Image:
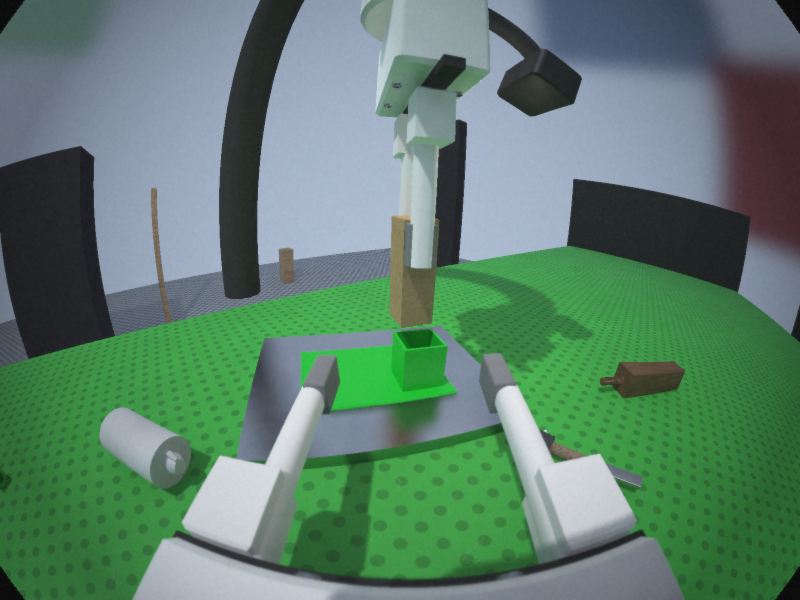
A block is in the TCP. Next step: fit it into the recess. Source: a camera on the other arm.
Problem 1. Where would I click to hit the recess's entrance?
x=419, y=338
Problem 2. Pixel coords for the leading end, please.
x=410, y=319
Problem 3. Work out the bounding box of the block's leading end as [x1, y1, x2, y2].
[390, 311, 430, 327]
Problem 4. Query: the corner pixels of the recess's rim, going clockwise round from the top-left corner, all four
x=395, y=332, x=429, y=329, x=444, y=345, x=407, y=349
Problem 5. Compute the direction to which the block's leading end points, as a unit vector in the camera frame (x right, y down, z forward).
[-0.03, 0.93, 0.36]
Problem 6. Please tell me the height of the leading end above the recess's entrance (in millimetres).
7.0 mm
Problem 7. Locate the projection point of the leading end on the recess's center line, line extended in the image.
x=420, y=327
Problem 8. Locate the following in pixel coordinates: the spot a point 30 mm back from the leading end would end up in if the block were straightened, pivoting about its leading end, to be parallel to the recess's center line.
x=412, y=271
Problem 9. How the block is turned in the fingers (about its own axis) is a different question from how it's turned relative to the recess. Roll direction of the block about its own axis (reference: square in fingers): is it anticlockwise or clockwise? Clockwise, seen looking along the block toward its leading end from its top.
Anticlockwise
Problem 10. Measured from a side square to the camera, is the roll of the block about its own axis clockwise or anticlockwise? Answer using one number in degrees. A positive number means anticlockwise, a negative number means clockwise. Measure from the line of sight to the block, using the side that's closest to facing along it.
24
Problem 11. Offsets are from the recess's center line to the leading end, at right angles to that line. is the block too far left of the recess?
yes
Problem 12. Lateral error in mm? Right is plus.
-6.2 mm
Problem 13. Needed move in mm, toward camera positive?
11.7 mm
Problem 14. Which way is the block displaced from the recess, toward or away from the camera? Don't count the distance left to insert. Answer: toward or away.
away
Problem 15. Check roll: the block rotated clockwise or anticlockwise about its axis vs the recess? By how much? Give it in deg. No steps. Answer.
Anticlockwise, 5°
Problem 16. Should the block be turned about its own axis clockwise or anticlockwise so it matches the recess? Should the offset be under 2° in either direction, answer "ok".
Clockwise
